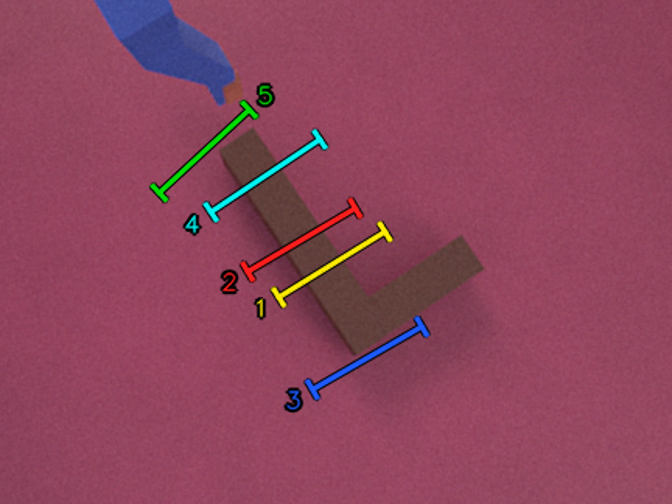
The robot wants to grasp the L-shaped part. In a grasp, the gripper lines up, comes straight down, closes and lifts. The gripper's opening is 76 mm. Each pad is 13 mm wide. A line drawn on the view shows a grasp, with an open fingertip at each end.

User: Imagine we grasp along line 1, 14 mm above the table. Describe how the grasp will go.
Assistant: It's held firmly, and lifts cleanly.
